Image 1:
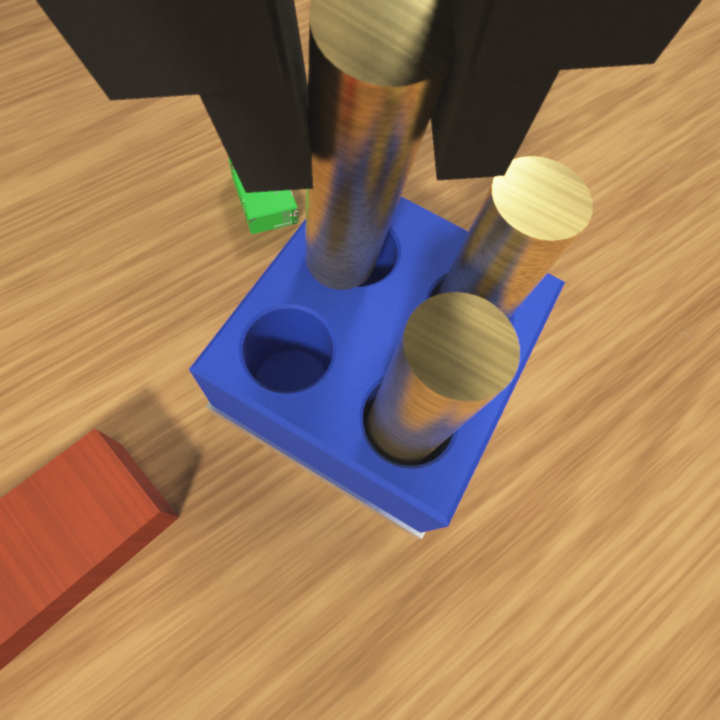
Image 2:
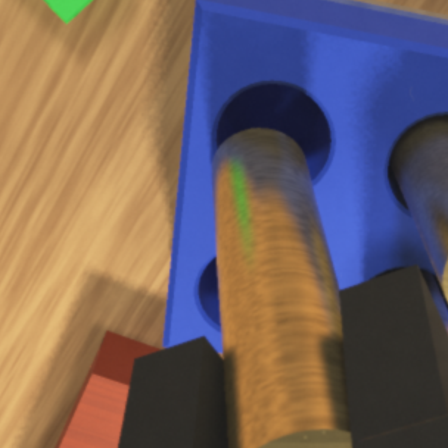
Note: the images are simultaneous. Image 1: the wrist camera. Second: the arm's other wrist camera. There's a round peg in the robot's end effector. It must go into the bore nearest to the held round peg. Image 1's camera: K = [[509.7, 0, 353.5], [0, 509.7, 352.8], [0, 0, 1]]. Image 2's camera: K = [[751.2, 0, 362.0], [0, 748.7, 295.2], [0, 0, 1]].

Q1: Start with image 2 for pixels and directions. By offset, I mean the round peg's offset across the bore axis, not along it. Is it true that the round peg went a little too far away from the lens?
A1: Yes
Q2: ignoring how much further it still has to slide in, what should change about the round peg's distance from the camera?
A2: make it closer
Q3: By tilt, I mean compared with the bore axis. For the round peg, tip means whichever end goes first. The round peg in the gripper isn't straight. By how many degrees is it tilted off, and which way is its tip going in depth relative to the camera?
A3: 9.1°, tip toward the camera
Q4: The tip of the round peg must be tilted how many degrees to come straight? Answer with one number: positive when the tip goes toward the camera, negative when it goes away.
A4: -9.1°
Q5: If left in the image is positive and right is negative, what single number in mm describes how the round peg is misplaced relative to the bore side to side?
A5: +3.4 mm
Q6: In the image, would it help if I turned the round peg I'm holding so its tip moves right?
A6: Yes
